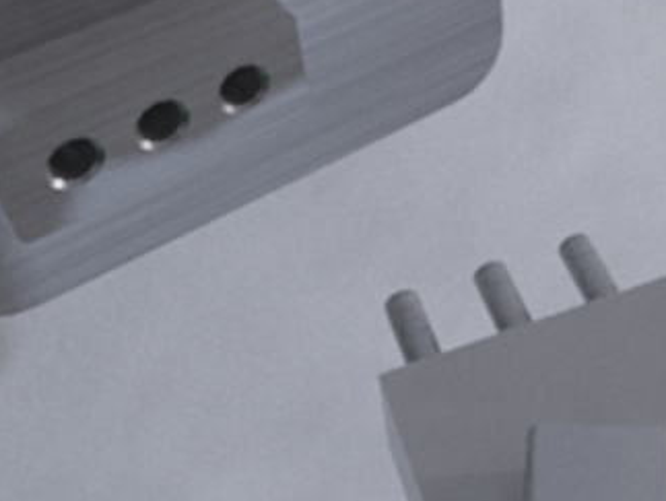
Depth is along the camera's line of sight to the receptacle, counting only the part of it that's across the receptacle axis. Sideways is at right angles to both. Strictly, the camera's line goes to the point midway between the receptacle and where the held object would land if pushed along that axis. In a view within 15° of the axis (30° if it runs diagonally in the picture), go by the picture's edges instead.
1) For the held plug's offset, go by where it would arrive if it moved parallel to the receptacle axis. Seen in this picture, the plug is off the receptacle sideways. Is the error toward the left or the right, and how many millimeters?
Toward the right, 12.8 mm
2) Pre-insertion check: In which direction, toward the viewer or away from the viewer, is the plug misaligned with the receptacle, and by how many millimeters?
Away from the viewer, 14.9 mm
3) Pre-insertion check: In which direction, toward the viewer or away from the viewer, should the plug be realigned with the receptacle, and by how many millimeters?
Toward the viewer, 14.9 mm
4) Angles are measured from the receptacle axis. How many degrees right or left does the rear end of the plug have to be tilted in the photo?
14° right.
